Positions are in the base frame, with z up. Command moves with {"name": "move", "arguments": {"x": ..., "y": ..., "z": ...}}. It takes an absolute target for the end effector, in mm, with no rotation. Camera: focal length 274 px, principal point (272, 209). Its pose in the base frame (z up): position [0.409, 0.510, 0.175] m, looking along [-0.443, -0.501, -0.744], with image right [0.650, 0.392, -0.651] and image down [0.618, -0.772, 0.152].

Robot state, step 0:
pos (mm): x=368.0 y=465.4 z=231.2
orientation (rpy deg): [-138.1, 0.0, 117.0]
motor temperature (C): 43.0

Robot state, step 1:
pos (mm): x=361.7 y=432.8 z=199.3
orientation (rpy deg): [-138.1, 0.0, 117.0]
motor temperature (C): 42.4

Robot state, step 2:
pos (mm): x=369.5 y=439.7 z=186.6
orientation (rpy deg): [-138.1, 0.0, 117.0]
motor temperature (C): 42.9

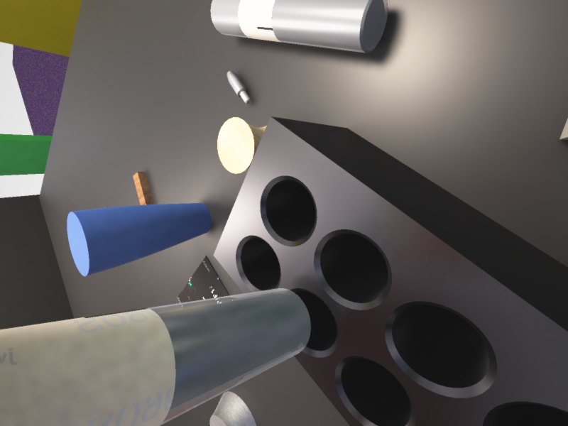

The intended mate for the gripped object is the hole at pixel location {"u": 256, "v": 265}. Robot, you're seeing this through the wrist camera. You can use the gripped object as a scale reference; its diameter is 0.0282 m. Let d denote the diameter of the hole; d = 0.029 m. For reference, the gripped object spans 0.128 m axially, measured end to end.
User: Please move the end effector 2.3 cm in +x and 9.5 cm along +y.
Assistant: {"name": "move", "arguments": {"x": 392.5, "y": 534.7, "z": 186.6}}
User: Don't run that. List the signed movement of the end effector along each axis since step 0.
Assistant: x=1.5 y=-25.7 z=-44.6
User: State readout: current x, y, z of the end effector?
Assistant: x=369.5 y=439.7 z=186.6
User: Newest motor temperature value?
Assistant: 42.9 C
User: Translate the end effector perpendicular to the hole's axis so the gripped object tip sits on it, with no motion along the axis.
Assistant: {"name": "move", "arguments": {"x": 338.4, "y": 437.8, "z": 186.6}}
